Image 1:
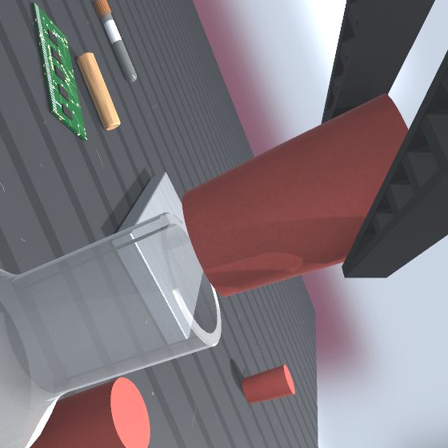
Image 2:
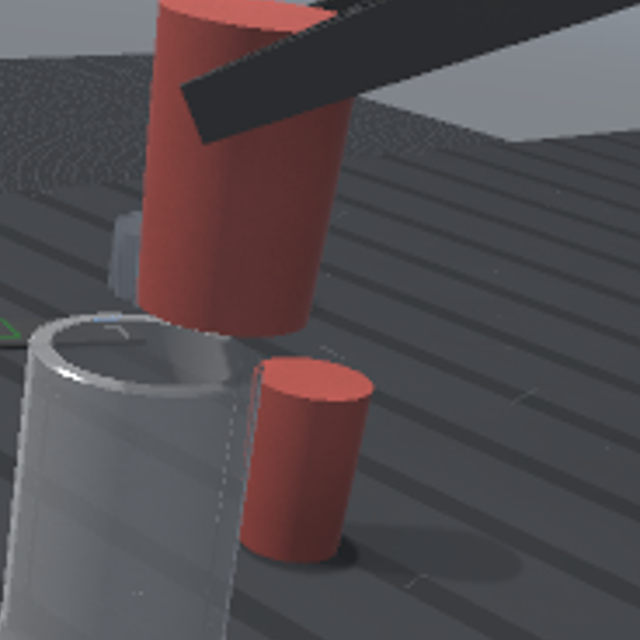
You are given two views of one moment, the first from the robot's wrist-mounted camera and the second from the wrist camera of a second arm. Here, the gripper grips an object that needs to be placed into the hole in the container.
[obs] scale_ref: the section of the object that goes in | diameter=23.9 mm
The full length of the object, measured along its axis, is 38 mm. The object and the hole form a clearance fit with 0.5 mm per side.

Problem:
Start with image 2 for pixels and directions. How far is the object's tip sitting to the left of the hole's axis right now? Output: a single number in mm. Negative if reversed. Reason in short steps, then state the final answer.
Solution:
Leading end at x=222, y=308, hole at x=147, y=351
Gap along the axis ≈ 7.0 mm
Pushed straight in, it lands at x=215, y=359
Its miss has a component of 68.8 px right
Scale that way ≈ 7.82 px/mm
Offset = 68.8 / 7.82 = 8.8 mm
So: -8.8

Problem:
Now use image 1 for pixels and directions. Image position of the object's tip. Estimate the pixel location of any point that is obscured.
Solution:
x=206, y=243

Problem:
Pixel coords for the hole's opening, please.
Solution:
x=193, y=277

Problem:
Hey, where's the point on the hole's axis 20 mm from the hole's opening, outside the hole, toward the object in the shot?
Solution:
x=284, y=243

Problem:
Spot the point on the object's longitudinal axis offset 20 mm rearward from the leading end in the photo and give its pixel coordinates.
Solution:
x=307, y=204

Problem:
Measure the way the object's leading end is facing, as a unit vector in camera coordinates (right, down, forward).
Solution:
[-0.87, 0.33, 0.36]

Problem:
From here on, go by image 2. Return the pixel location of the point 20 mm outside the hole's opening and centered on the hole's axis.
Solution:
x=165, y=201

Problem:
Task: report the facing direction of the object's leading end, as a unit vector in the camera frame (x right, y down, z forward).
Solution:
[-0.12, 0.94, 0.31]

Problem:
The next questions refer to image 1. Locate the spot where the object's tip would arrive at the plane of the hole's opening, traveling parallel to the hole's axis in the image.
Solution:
x=175, y=256
